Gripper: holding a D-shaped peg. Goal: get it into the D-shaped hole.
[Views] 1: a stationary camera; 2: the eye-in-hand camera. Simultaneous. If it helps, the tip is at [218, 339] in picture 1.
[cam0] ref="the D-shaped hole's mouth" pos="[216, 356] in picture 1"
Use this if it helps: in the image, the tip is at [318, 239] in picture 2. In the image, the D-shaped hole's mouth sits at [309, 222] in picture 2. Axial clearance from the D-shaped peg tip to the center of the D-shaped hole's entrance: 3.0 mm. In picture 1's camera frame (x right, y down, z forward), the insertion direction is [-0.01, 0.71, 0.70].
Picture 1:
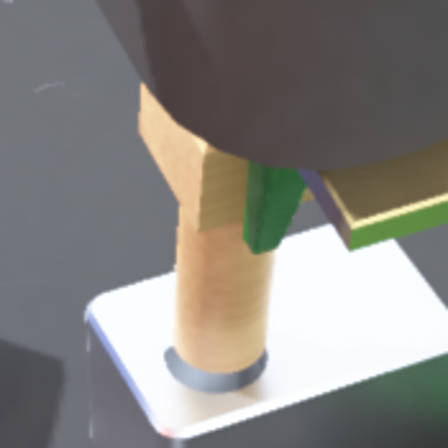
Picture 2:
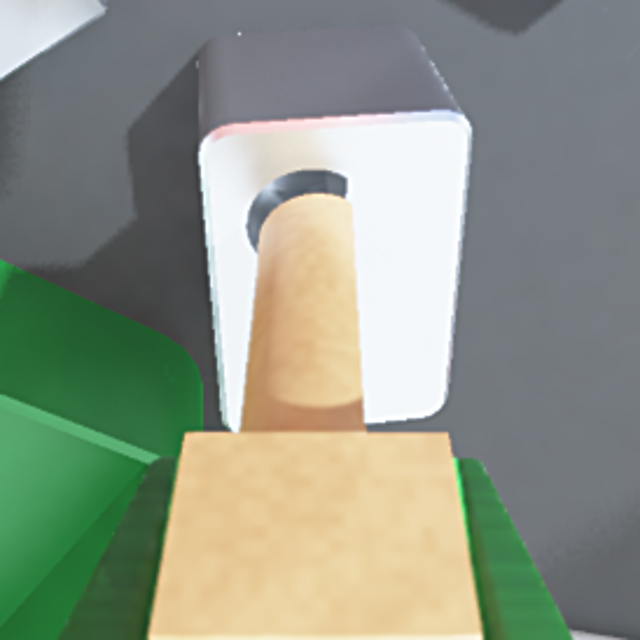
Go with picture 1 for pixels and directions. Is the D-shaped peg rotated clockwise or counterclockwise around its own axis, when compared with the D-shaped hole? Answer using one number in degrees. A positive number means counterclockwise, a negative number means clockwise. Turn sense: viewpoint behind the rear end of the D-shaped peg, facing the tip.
-1

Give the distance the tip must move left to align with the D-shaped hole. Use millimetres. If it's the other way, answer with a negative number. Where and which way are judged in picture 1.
0

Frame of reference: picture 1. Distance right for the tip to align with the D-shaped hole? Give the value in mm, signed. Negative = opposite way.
0

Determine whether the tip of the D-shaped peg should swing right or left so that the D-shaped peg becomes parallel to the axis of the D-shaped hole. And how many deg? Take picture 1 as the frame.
3° right

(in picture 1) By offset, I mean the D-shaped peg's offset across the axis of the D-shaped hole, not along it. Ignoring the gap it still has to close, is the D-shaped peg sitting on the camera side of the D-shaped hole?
No

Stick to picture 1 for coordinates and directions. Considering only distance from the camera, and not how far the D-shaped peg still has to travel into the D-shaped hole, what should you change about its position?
Move it closer to the camera

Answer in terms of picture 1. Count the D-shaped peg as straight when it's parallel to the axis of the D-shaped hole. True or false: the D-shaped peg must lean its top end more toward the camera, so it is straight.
False

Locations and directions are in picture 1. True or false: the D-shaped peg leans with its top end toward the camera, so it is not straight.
True
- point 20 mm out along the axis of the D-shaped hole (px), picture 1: [216, 273]
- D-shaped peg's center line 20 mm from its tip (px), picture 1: [225, 266]
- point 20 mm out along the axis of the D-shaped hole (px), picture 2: [328, 313]
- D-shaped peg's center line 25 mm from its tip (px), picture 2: [317, 363]
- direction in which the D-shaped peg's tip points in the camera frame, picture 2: [-0.01, -0.49, 0.87]
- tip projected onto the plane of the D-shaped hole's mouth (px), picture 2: [315, 227]
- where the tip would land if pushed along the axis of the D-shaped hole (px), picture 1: [218, 351]

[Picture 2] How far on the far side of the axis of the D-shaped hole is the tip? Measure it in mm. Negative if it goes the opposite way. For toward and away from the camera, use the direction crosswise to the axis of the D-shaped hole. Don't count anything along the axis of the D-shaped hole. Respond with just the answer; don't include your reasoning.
1

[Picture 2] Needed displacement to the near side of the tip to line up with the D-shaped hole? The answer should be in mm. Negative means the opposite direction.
1

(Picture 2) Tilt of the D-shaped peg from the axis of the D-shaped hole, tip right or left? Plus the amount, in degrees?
7° right

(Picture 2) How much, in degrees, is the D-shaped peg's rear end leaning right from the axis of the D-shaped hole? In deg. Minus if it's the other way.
-7
